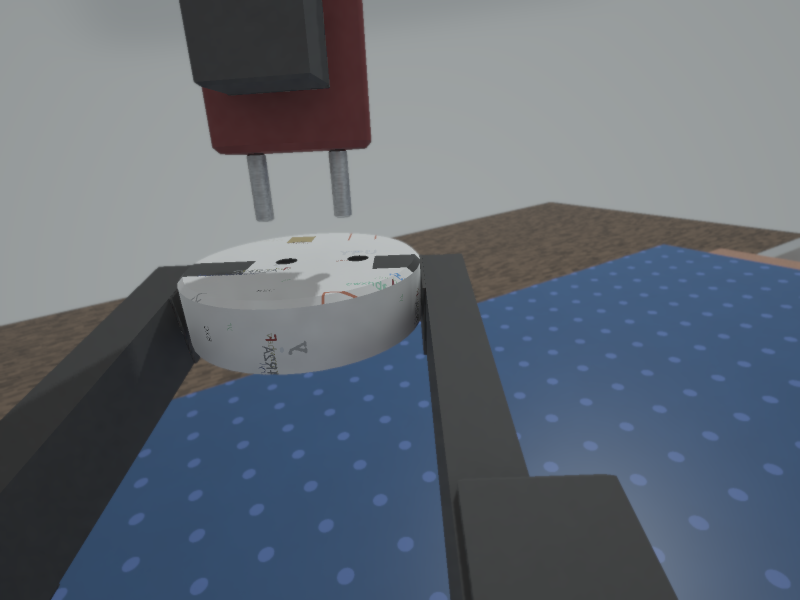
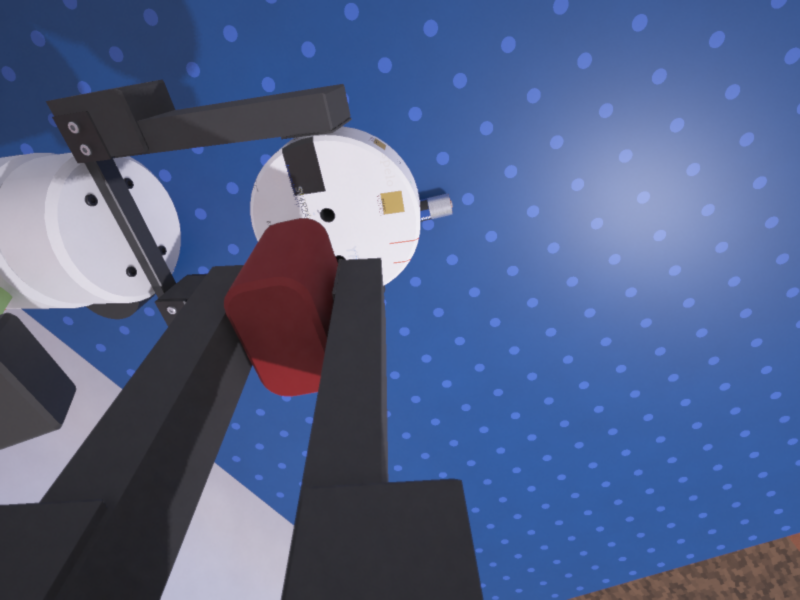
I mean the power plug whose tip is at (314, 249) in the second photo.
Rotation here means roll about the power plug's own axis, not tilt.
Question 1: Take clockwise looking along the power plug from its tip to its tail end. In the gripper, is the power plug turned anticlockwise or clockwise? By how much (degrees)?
9° clockwise

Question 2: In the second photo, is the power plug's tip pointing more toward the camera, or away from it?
Away

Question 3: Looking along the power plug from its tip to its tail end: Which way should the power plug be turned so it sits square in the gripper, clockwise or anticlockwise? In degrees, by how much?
9° anticlockwise
